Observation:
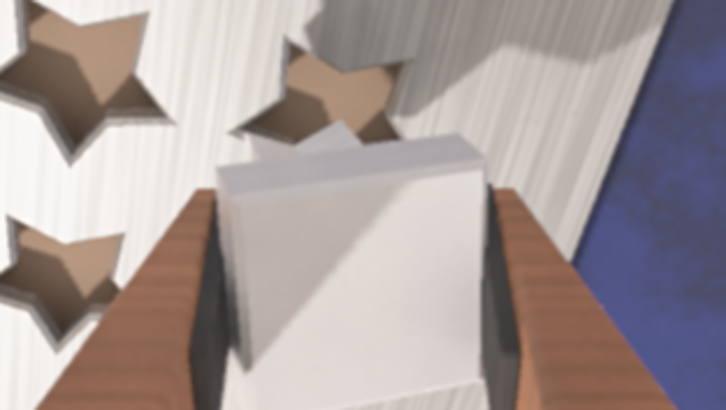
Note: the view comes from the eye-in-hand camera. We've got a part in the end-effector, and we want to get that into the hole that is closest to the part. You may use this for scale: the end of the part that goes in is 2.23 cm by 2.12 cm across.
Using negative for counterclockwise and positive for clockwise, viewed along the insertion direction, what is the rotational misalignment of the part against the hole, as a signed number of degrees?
-11°
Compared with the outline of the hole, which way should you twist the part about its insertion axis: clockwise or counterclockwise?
Twist it clockwise.
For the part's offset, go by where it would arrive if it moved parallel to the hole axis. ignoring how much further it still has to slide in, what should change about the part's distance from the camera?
make it closer
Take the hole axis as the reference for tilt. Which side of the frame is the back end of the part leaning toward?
Right
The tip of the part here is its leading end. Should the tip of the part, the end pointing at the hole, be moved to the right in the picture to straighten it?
Yes
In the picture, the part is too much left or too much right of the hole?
Too much left
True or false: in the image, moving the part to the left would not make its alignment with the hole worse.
False
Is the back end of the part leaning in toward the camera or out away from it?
toward
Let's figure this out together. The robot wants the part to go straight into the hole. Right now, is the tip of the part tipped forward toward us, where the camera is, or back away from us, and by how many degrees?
Back away from us, 13 degrees.
